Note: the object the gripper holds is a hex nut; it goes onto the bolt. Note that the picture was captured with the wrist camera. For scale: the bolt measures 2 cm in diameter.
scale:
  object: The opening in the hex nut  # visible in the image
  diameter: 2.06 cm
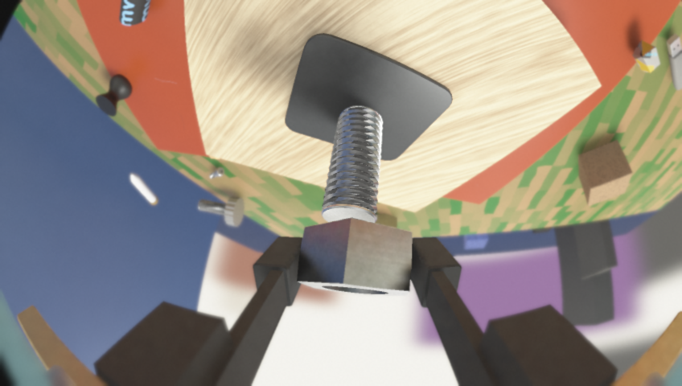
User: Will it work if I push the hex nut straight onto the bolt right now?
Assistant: Not yet. Move the hex nut 0.0047 m left and 0.0024 m farther from the camera. Then slide it straight on.
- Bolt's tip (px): (348, 219)
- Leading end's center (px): (360, 238)
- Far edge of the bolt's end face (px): (348, 227)
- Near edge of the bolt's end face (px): (348, 208)
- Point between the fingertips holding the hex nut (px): (357, 256)
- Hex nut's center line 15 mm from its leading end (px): (355, 284)
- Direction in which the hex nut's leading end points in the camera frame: [0.11, -0.88, 0.45]
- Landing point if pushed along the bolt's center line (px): (362, 217)
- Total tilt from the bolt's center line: 0°
